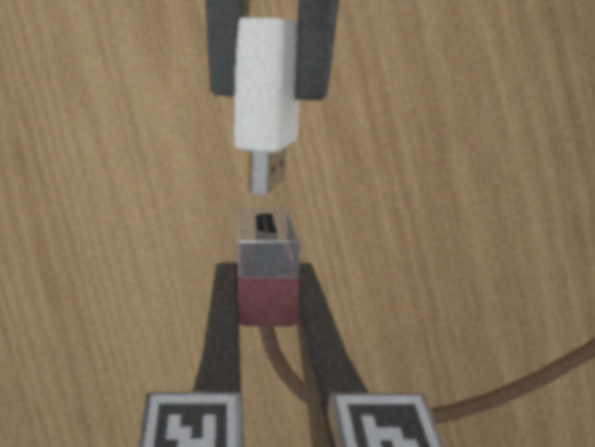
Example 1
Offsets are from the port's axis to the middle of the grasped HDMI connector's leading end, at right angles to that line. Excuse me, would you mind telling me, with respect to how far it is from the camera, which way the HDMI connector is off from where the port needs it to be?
Too near the camera
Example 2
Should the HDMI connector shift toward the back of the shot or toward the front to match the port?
Toward the back
